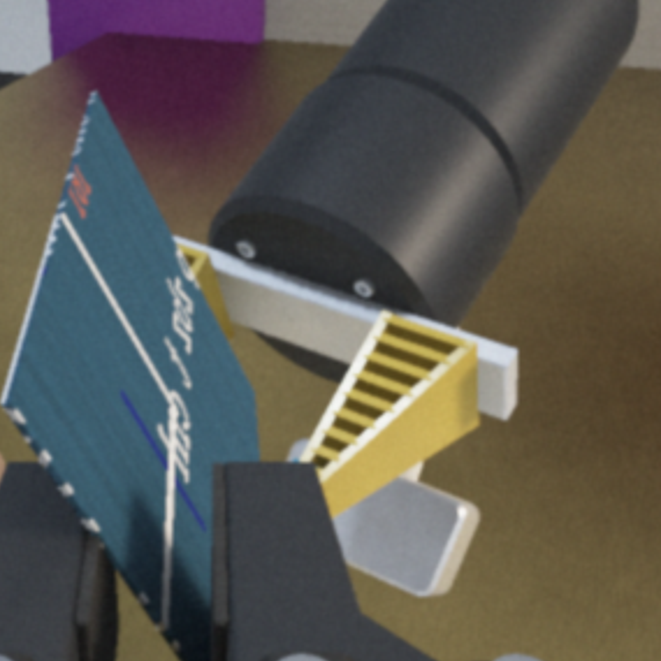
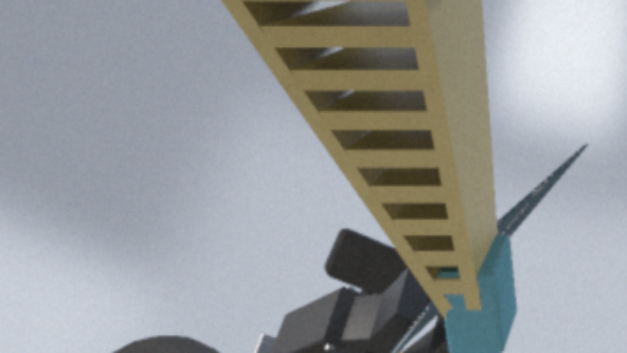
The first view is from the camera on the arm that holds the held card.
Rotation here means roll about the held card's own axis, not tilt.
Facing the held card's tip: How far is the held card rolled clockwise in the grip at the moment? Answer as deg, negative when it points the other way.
26.1
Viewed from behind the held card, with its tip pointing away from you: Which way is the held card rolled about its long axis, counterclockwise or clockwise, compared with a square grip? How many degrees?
counterclockwise, 26.1 degrees
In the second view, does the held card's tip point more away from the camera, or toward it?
toward
